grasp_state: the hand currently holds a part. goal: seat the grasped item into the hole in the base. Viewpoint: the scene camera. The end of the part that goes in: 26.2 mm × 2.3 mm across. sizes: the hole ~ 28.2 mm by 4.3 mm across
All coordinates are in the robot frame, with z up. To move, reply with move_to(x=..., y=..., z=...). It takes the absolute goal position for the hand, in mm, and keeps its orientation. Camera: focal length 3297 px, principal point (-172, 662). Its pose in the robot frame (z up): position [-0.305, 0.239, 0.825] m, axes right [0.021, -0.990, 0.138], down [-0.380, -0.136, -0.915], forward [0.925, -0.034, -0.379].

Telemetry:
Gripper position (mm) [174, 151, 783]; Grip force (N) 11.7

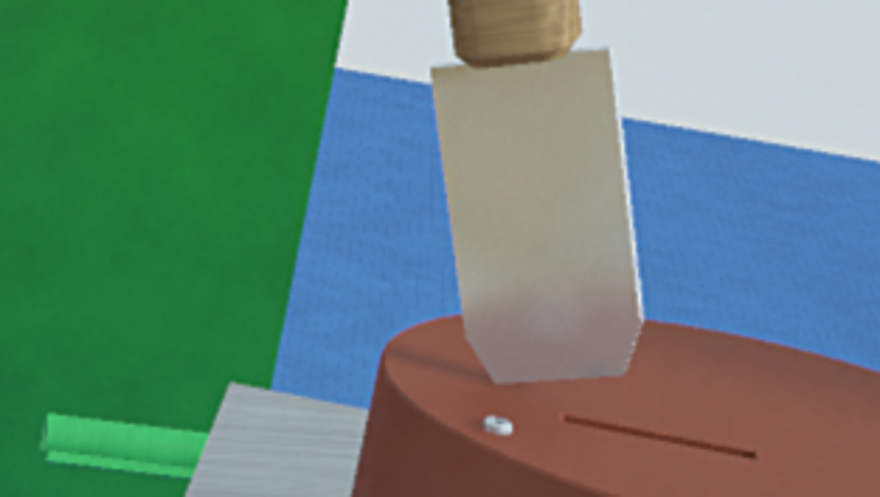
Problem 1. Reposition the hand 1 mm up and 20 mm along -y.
move_to(x=174, y=131, z=784)
